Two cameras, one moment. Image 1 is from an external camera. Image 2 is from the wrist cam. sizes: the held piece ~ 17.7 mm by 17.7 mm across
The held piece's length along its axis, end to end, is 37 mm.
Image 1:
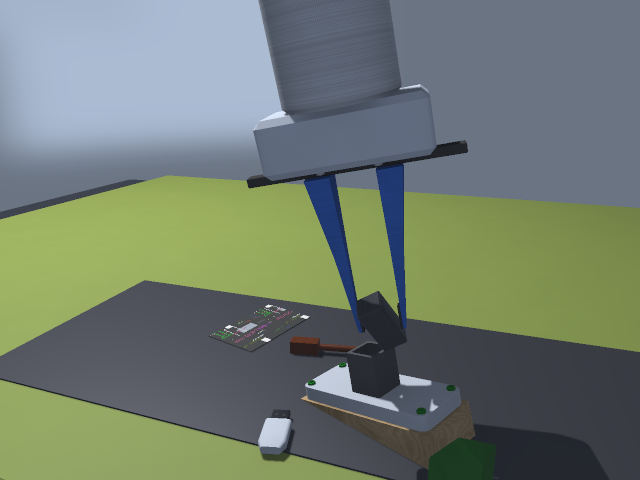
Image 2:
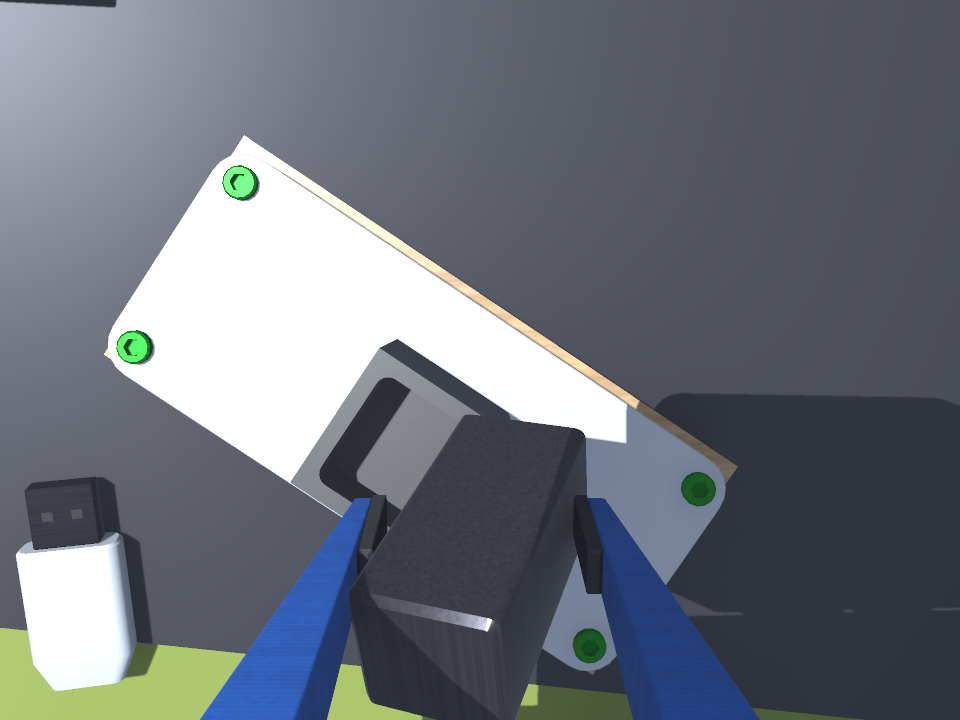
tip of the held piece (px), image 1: (394, 338)
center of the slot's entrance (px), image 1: (370, 348)
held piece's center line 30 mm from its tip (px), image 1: (372, 310)
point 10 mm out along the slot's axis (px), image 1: (367, 335)
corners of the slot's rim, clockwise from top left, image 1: (351, 352), (368, 342), (389, 345), (372, 355)
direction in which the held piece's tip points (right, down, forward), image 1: [0.55, 0.69, 0.47]
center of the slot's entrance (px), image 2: (402, 460)
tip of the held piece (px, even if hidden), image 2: (526, 469)
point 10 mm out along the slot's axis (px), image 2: (396, 473)
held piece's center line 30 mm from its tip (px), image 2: (448, 625)
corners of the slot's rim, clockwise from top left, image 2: (384, 371), (491, 442), (420, 547), (313, 477)
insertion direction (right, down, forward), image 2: [0.00, -0.07, 1.00]
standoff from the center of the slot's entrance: 6.2 mm
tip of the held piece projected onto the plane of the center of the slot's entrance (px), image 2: (524, 461)
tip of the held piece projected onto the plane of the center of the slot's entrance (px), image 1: (396, 346)
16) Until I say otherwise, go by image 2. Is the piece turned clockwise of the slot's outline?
No.
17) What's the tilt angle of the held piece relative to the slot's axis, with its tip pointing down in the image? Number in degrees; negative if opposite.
-26
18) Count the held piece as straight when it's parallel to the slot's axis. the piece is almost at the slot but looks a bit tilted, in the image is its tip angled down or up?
its tip is angled up.
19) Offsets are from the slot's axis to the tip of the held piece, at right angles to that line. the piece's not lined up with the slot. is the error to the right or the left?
to the right
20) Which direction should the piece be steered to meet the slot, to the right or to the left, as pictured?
It should be steered to the left.
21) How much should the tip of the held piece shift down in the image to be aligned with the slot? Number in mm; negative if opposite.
-0.2
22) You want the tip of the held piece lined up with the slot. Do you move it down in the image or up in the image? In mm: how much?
up, 0.2 mm
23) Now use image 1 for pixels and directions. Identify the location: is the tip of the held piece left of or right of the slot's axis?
right
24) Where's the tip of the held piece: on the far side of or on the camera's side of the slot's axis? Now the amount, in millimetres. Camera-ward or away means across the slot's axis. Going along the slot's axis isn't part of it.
camera's side, 2.6 mm
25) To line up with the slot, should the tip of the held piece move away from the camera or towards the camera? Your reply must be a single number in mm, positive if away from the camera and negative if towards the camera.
2.6
